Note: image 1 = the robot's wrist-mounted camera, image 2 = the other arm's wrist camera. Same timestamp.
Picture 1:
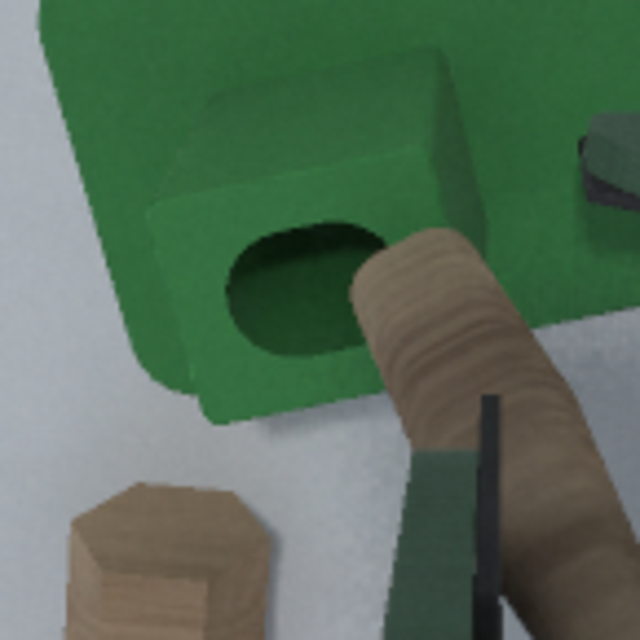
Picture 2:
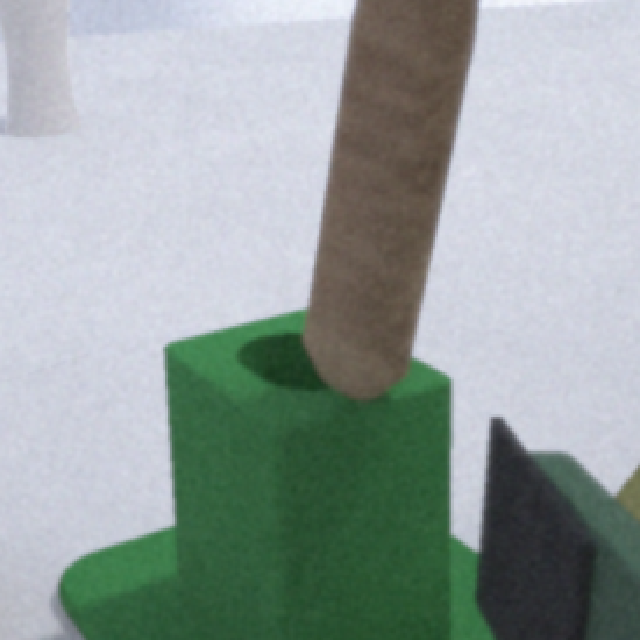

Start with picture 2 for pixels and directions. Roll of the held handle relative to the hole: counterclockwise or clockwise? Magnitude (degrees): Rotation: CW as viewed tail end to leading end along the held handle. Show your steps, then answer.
Across its leading end, its midline runs from x=325, y=363 to x=375, y=397
Matched to the hole, that would run from x=330, y=361 to x=370, y=399
So it's rolled about 13° counterclockwise
Final answer: 13° counterclockwise
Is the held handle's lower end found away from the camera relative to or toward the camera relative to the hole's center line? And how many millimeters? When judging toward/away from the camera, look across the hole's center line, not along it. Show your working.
Picture 2: leading end at x=350, y=380, hole at x=300, y=360
Picture 1: leading end at x=410, y=270, hole at x=315, y=290
Let g be the gap along the axis, d the offset away from picture 2's camera, and s the offset to the right in picture 2
s ≈ 6.0 mm
In picture 2 it looks -2.4 mm out along the axis: 0.91 g + 0.41 d - 0.01 s = -2.4
In picture 1 it looks 8.8 mm across the axis (right is positive): -0.99 d + 0.11 s = 8.8
Solving: g = 1.1 mm, d = -8.2 mm
Final answer: 8.2 mm toward
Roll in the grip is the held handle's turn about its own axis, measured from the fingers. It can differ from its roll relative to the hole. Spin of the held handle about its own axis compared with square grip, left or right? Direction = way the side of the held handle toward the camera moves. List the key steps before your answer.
Across its leading end, its midline runs from x=325, y=363 to x=375, y=397
Square in the fingers, that would run from x=337, y=360 to x=363, y=400
So it's rolled about 26° right
Final answer: Right
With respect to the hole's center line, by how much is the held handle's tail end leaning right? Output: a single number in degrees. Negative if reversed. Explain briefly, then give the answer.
Leading end at x=350, y=380
30 mm back along its center line: x=390, y=154
If it were straight, that would be at x=345, y=138
The difference has a component of 42.7 px right
At about 9.18 px/mm, that's 42.7 / 9.18 = 4.7 mm
Its tail end leans asin(4.7 / 30) = 9° that way, so its leading end points left
Final answer: 9
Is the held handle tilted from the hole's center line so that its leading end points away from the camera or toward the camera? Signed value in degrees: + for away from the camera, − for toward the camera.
10
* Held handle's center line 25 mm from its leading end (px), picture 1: x=454, y=352
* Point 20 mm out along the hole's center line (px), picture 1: x=292, y=374
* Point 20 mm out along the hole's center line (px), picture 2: x=295, y=211
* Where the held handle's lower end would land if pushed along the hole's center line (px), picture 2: x=350, y=388
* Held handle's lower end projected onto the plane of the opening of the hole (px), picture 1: x=410, y=266
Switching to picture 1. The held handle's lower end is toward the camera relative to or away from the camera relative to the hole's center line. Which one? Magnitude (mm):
4.6 mm toward
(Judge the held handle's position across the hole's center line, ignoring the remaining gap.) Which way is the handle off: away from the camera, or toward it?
toward
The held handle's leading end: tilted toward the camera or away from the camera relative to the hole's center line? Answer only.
Away
